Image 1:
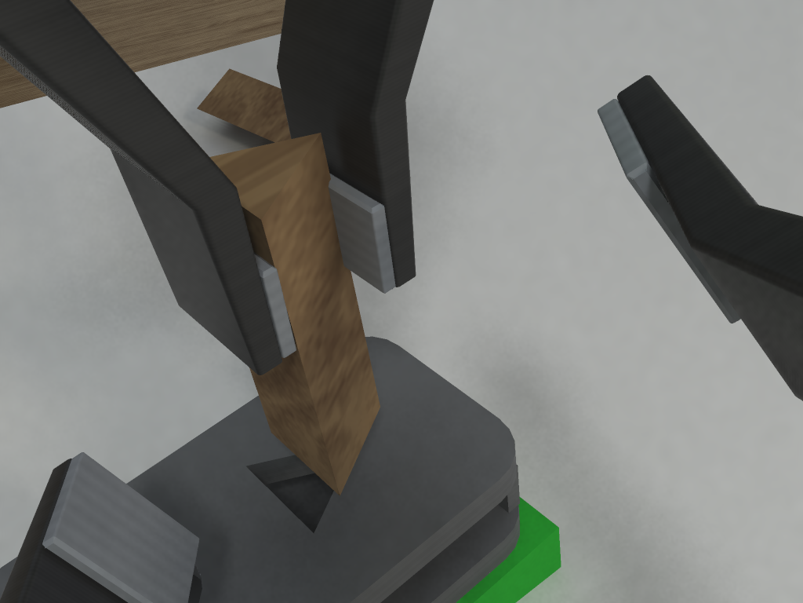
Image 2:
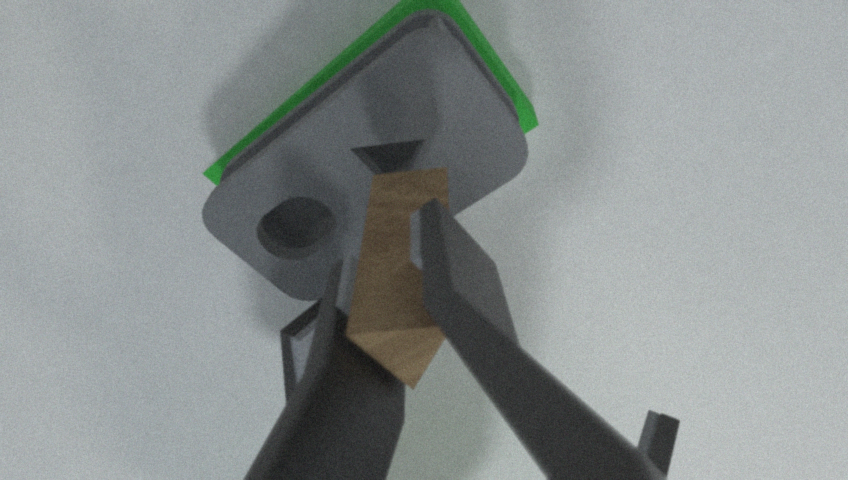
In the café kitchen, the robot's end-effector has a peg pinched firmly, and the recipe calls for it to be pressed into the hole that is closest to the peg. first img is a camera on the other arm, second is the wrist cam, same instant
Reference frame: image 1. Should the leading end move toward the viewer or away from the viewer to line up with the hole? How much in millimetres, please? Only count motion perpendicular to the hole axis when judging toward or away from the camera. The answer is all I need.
Away, 3.1 mm

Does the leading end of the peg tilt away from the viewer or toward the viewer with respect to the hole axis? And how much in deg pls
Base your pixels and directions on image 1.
0°

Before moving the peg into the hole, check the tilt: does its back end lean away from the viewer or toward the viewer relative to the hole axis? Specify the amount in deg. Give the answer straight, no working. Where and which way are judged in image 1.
0°

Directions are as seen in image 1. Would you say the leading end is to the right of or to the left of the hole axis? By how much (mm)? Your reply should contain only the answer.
Right, 5.6 mm

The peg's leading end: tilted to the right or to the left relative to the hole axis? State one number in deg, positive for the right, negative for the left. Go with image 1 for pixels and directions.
1

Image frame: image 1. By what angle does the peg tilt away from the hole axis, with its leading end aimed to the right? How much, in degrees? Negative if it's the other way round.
1
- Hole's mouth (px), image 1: (305, 478)
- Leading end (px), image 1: (330, 443)
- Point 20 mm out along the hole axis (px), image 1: (283, 401)
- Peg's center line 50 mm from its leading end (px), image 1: (263, 202)
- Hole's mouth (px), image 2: (391, 163)
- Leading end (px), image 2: (413, 189)
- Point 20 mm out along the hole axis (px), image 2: (387, 203)
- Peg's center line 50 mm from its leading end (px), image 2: (405, 330)
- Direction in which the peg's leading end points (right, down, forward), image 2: [0.00, -0.60, 0.80]
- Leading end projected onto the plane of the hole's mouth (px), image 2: (413, 169)
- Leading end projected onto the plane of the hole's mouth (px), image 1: (340, 483)

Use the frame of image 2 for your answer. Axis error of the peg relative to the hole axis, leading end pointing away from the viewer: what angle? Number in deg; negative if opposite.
-1

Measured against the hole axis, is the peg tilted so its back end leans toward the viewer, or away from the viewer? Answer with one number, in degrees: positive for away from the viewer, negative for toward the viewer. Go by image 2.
1
